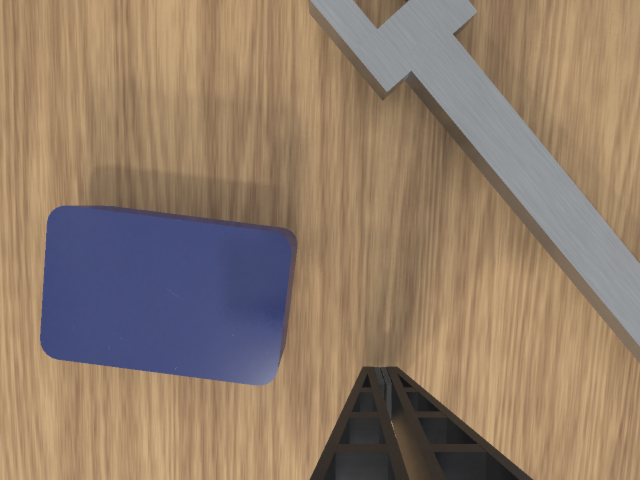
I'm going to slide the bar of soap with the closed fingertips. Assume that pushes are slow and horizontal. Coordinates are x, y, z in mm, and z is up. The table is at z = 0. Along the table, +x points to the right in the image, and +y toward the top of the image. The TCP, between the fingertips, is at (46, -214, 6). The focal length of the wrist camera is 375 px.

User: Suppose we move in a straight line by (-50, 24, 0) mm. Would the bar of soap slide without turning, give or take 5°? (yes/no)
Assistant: yes

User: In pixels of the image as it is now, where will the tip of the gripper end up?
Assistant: (257, 324)

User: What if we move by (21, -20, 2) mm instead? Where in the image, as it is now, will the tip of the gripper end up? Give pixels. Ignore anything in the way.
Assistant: (431, 433)

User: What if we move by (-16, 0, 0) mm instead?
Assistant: (340, 383)

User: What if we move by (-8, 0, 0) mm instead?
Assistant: (359, 383)
